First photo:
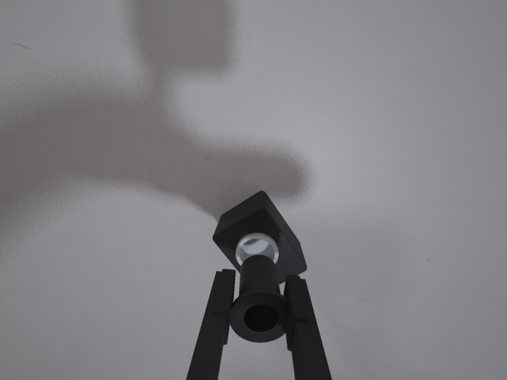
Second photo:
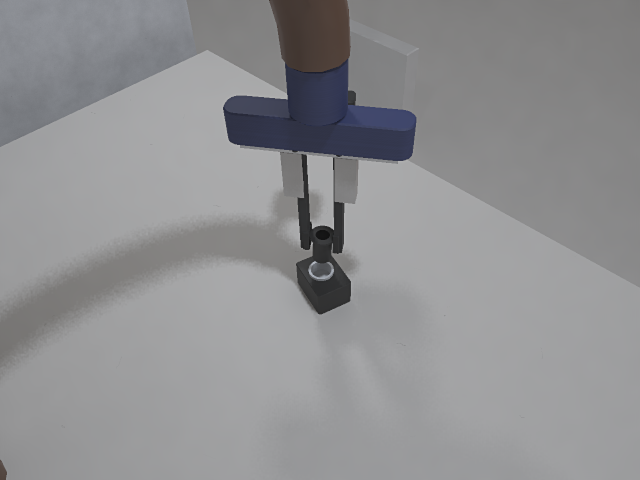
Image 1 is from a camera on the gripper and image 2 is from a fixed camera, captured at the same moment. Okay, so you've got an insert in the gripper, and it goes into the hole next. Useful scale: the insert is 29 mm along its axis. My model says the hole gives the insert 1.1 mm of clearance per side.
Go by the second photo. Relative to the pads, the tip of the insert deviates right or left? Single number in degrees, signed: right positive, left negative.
-3
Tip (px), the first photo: (258, 270)
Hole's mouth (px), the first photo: (257, 254)
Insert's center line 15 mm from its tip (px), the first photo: (259, 292)
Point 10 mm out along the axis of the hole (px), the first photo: (256, 265)
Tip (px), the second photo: (321, 256)
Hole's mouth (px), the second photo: (321, 269)
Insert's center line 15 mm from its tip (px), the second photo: (322, 245)
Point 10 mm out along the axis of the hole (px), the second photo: (320, 262)
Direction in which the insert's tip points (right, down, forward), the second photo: [-0.03, 0.69, 0.72]
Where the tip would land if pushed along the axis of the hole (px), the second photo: (322, 267)
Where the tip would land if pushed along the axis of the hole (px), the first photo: (258, 251)
